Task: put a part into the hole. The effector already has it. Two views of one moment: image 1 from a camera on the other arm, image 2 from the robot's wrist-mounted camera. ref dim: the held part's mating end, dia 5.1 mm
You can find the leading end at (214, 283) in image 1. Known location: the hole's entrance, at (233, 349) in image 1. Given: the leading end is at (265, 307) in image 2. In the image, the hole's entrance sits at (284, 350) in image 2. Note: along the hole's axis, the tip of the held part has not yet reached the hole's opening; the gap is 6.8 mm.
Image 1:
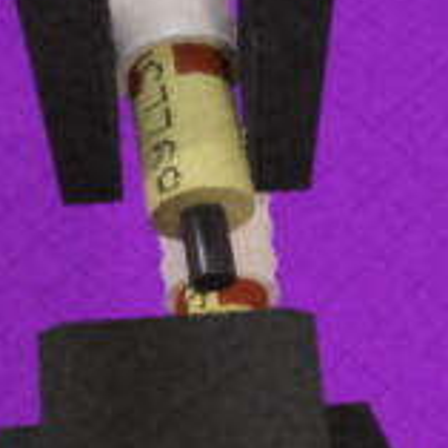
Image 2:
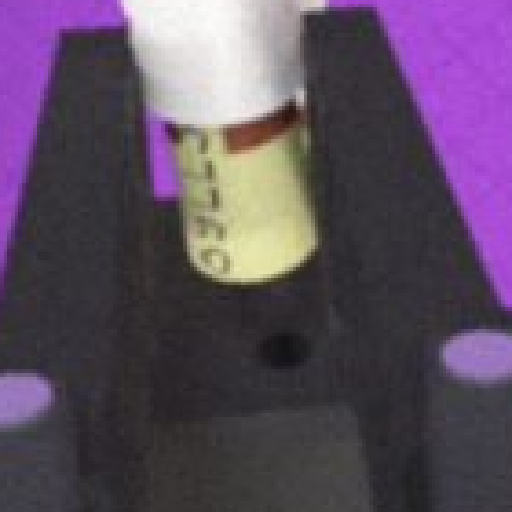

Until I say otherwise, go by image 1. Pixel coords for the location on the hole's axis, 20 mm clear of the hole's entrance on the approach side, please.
(219, 183)

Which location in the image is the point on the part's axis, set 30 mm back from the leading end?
(173, 39)

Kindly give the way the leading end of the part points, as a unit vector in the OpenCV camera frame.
[0.16, 0.94, -0.30]

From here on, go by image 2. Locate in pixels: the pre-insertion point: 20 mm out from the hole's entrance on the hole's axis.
(272, 173)

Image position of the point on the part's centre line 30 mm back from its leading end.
(216, 30)

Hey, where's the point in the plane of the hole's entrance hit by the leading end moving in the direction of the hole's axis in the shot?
(269, 365)

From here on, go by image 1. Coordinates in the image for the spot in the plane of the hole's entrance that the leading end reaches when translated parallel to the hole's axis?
(218, 341)

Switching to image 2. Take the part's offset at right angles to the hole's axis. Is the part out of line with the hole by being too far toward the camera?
Yes

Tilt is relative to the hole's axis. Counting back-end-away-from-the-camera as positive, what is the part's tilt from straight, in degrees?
-3 degrees

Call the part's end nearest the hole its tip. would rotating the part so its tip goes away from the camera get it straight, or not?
no

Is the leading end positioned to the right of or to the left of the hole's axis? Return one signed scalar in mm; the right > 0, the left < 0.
-1.5
